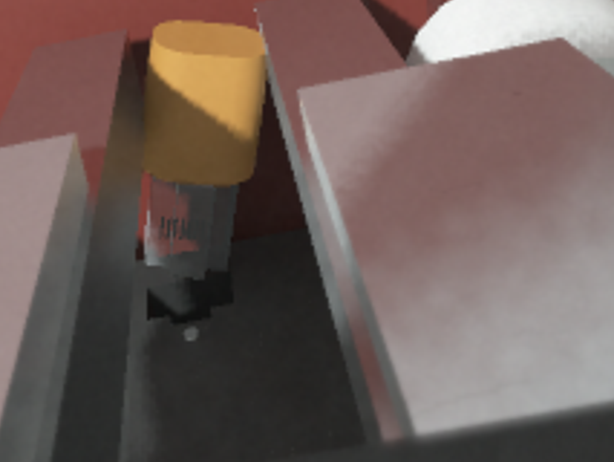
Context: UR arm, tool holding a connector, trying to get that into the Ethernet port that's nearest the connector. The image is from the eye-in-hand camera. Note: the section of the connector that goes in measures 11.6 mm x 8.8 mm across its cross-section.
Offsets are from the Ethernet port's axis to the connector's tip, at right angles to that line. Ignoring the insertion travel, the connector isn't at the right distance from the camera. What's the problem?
It's too far from the camera.

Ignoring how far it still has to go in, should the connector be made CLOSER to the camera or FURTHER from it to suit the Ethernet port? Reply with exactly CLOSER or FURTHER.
CLOSER

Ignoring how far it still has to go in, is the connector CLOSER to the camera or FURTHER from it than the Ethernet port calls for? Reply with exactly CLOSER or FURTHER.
FURTHER

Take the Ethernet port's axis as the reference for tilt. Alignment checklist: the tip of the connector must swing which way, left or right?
right

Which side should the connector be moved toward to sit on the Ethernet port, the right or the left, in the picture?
left

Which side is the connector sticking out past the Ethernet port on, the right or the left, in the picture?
right

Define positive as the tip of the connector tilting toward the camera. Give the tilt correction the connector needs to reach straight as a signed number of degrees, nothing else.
3

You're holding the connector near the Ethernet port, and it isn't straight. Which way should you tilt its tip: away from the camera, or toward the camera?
toward
